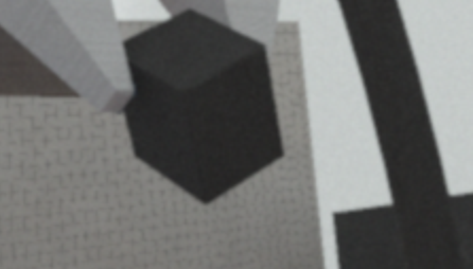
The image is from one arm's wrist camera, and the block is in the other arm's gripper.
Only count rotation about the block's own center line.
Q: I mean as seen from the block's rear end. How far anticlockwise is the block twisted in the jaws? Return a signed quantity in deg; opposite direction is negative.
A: -28

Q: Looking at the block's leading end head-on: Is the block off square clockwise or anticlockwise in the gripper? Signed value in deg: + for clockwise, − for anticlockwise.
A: -28
